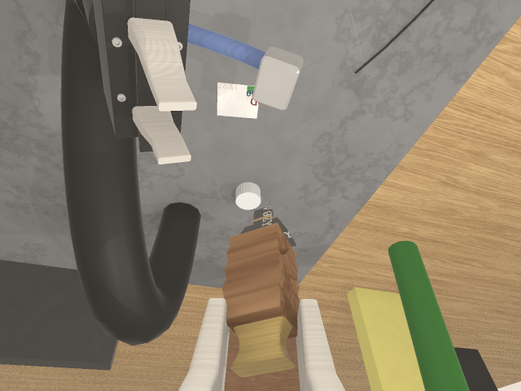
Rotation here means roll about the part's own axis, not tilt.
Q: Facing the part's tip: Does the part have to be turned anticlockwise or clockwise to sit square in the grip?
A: Anticlockwise

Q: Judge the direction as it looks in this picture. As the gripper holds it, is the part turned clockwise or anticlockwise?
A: Anticlockwise
